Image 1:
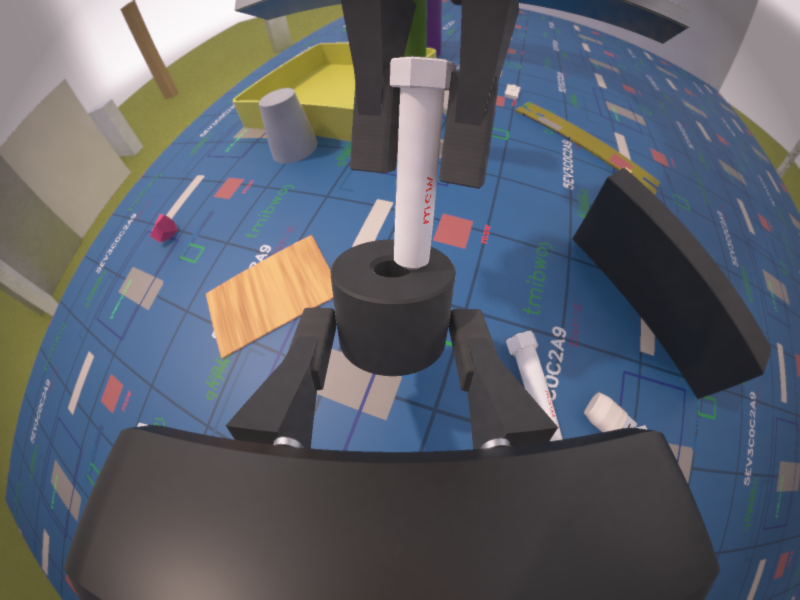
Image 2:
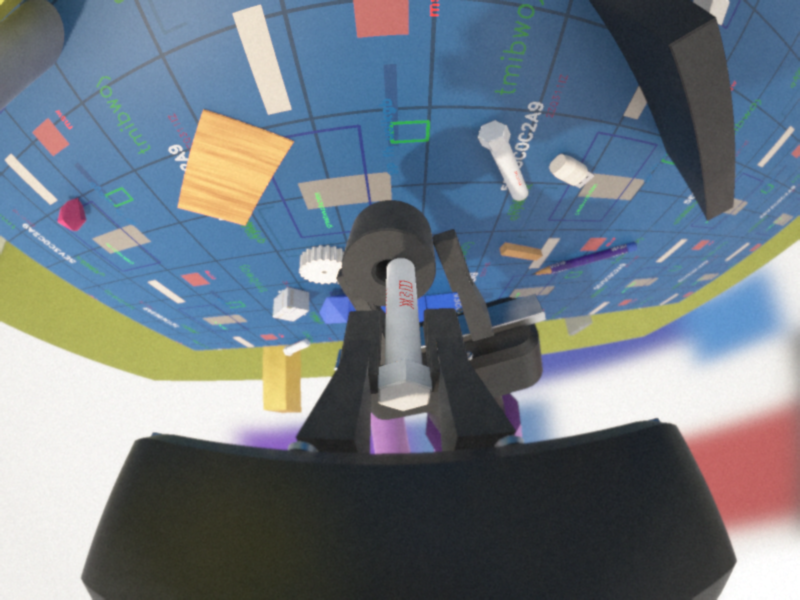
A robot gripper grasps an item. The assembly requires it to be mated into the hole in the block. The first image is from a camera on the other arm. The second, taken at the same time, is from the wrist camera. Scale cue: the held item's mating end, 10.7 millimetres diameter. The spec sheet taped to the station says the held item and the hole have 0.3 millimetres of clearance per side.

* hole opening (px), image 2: (388, 272)
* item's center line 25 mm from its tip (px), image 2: (401, 310)
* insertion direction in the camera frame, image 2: [0.02, -0.66, 0.75]
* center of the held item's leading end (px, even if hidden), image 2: (400, 267)
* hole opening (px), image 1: (392, 265)
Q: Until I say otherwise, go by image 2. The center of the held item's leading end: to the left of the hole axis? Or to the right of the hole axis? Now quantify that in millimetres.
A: 4.8 mm right
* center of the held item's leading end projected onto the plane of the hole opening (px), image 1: (411, 264)
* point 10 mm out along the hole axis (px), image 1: (392, 235)
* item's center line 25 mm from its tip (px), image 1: (416, 184)
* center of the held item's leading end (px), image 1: (411, 263)
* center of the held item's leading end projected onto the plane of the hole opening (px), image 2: (400, 266)
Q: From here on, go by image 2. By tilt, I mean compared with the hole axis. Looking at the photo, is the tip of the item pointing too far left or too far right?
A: It's pointing too far left.
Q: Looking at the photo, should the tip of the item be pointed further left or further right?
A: It should be pointed further right.
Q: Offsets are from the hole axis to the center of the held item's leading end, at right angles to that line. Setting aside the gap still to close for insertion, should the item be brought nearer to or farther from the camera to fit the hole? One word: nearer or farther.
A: farther
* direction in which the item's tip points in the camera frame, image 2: [-0.01, -0.68, 0.73]
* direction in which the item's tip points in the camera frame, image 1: [-0.04, 0.77, 0.63]
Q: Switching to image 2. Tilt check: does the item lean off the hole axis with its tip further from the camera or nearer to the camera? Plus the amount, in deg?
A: 1° nearer
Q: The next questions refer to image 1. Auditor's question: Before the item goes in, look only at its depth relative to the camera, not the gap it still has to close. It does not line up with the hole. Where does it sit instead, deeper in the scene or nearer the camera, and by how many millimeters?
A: Deeper in the scene, 1.1 mm
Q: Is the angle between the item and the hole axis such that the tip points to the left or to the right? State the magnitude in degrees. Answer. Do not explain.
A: 1° left
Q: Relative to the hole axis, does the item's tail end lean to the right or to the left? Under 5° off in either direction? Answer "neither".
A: neither
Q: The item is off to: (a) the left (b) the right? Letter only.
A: b
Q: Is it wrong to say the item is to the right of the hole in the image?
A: No
